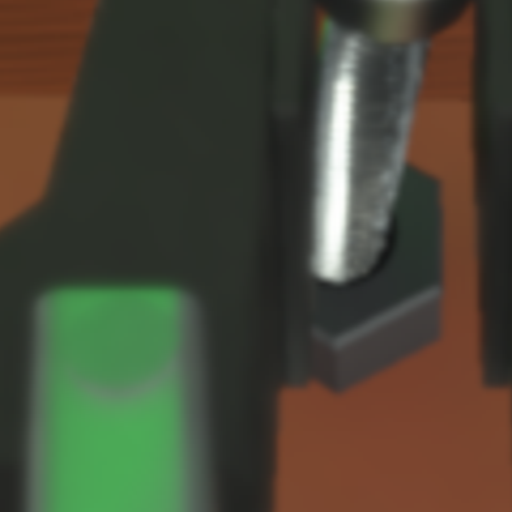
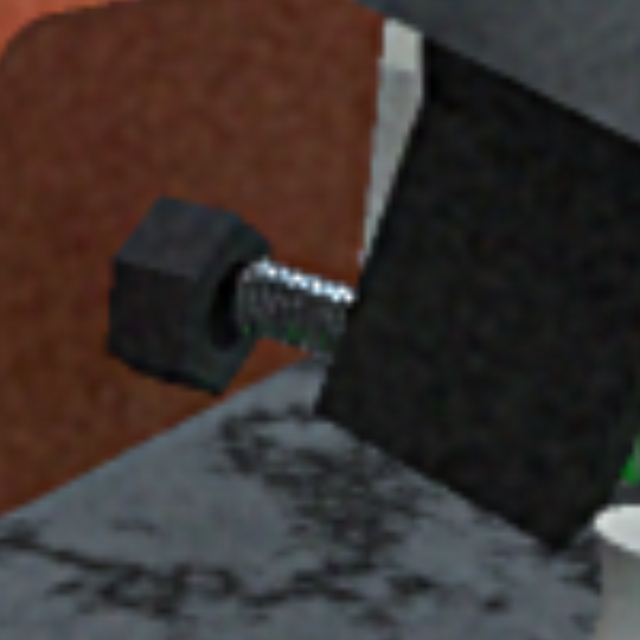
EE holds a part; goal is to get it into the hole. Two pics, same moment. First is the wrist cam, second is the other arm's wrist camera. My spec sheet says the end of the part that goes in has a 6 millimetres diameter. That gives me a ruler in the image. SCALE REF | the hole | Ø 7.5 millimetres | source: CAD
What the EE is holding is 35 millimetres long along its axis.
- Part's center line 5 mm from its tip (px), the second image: (306, 311)
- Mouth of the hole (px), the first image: (339, 231)
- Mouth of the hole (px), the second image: (232, 307)
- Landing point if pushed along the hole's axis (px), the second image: (234, 290)
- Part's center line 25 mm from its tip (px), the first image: (380, 21)
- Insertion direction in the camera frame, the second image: [-0.84, -0.20, 0.51]
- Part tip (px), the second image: (253, 295)
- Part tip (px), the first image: (336, 238)
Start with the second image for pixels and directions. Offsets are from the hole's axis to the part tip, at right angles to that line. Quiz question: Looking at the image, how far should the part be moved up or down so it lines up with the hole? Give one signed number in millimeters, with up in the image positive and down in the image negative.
-1.3 mm
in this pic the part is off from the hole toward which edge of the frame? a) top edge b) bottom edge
a
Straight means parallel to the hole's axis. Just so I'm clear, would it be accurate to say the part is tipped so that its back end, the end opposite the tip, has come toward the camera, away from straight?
Yes
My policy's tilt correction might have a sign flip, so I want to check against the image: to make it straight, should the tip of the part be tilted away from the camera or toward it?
The tip should be tilted toward the camera.
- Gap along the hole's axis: 1.7 mm
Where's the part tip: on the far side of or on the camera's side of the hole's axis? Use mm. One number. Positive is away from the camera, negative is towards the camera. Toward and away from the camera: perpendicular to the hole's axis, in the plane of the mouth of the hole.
-0.3
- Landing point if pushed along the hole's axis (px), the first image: (336, 250)
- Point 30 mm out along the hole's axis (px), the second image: (589, 394)
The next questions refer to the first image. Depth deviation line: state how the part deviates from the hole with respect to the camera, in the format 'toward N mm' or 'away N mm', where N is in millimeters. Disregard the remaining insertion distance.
toward 1.3 mm
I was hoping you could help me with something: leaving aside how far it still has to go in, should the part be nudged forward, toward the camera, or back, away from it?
back
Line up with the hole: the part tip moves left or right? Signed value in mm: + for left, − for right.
-0.2
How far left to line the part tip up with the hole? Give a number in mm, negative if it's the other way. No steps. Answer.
-0.2
